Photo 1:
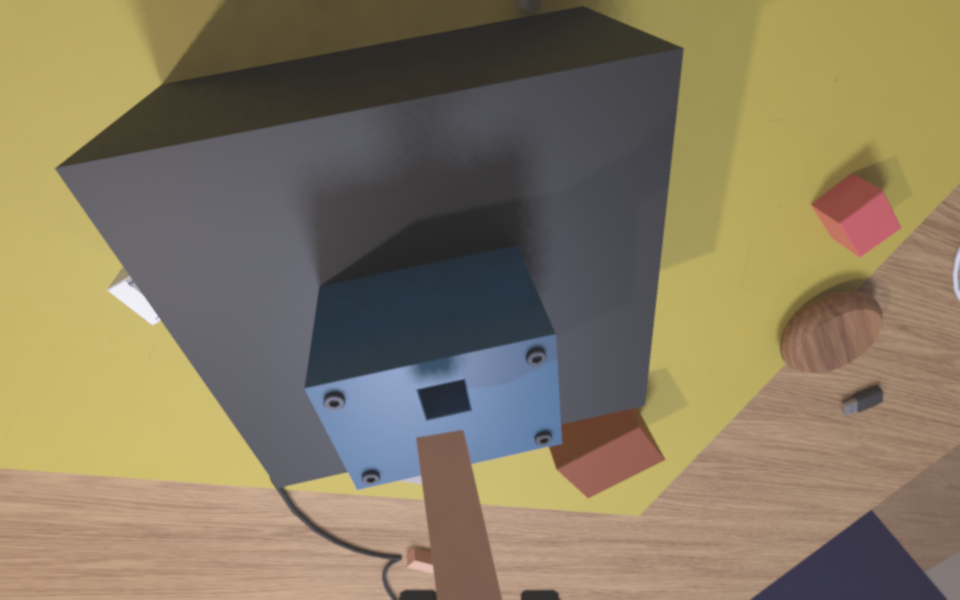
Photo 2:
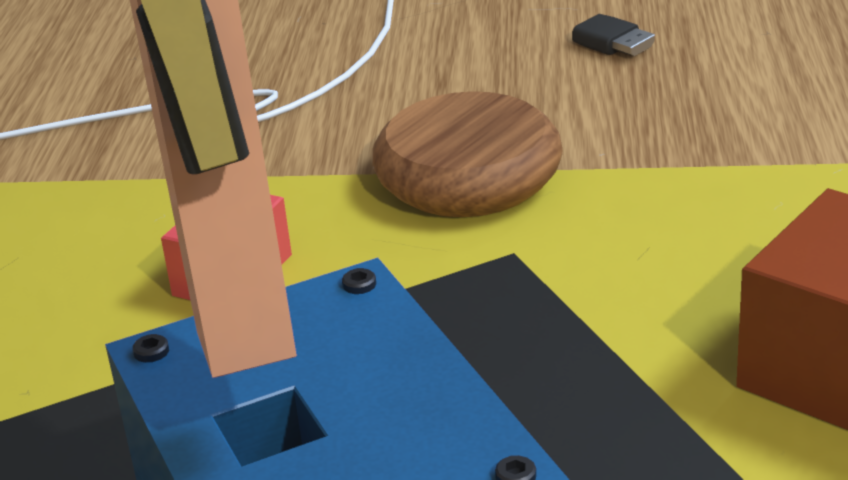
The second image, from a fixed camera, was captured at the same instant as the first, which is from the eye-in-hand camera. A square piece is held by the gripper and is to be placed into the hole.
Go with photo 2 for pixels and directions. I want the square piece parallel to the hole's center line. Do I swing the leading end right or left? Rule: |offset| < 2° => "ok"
ok

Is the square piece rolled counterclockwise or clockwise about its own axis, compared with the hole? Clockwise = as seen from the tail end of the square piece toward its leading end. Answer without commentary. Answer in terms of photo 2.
clockwise

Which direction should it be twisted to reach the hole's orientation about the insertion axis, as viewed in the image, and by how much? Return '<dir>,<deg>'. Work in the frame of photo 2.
counterclockwise,7.5

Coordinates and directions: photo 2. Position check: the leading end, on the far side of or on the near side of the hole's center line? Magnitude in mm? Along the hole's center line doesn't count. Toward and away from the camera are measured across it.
2.8 mm to the near side

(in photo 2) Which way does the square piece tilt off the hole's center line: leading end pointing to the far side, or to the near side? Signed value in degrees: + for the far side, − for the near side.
-2.1

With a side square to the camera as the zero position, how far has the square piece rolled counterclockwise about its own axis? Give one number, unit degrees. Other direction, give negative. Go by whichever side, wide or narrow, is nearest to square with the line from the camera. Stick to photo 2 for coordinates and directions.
6.1

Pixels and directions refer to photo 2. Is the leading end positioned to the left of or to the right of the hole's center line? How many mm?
1.1 mm left

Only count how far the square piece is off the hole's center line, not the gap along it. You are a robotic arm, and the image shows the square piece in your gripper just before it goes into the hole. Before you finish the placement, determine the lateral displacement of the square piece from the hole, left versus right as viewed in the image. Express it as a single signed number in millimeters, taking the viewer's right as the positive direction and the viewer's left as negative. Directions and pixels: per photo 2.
-1.1 mm
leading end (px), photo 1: (440, 447)
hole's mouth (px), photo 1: (445, 400)
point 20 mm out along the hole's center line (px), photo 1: (455, 466)
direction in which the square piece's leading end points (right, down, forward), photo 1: [-0.20, -0.59, 0.78]
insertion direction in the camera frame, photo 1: [-0.17, -0.60, 0.78]
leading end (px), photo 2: (246, 346)
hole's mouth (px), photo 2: (268, 425)
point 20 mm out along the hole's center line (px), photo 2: (248, 303)
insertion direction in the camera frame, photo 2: [0.07, 0.84, 0.54]
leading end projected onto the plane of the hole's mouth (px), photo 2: (262, 439)
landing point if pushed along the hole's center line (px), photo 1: (434, 397)

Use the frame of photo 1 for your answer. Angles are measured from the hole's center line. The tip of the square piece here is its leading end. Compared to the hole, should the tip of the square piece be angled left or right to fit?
Right.

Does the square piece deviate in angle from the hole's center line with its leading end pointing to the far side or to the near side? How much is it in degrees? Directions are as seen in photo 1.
0.3° to the far side

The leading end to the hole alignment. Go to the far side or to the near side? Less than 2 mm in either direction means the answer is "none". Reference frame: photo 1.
none

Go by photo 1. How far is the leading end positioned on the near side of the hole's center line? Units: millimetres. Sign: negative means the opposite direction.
1.5
